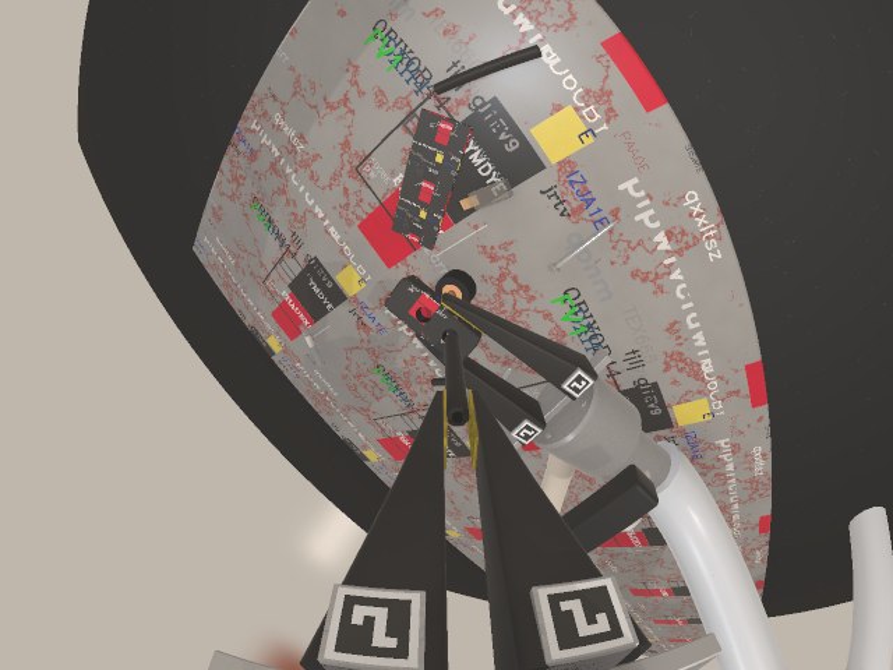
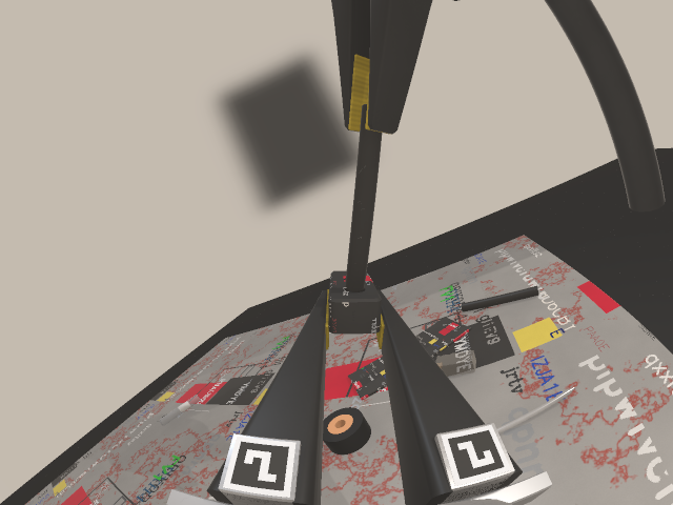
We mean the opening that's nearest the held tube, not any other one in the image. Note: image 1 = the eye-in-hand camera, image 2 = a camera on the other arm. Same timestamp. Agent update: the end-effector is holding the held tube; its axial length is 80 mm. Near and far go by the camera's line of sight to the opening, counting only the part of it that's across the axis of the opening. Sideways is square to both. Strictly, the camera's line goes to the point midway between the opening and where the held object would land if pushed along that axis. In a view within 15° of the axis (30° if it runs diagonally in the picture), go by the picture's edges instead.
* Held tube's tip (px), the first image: x=452, y=340
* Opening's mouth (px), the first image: x=450, y=336
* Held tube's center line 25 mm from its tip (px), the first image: x=453, y=358
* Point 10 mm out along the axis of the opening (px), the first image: x=446, y=342
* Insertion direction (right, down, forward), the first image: [0.20, -0.29, 0.94]
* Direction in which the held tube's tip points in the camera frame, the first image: [-0.01, -0.36, 0.93]
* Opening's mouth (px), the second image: x=355, y=289
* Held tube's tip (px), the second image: x=354, y=286
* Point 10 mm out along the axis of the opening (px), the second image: x=355, y=269
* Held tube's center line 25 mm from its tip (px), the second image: x=360, y=235
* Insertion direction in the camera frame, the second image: [0.00, 0.99, 0.14]
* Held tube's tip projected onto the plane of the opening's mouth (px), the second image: x=354, y=290
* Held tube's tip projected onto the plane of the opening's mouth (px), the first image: x=452, y=339

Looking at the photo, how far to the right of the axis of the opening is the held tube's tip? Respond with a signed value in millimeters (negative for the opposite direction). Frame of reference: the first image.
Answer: 2

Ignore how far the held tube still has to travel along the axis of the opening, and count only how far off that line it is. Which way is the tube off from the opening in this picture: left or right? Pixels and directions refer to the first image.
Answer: right

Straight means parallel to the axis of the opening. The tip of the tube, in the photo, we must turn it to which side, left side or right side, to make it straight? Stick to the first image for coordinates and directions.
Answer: right

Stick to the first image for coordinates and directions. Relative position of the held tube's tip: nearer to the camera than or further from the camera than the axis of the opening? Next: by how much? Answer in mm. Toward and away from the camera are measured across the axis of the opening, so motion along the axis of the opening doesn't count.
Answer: Further, 1 mm

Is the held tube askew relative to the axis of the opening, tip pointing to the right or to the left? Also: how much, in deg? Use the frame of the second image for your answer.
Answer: Left, 5 deg

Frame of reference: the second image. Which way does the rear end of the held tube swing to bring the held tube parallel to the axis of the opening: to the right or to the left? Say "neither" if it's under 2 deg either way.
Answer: Left
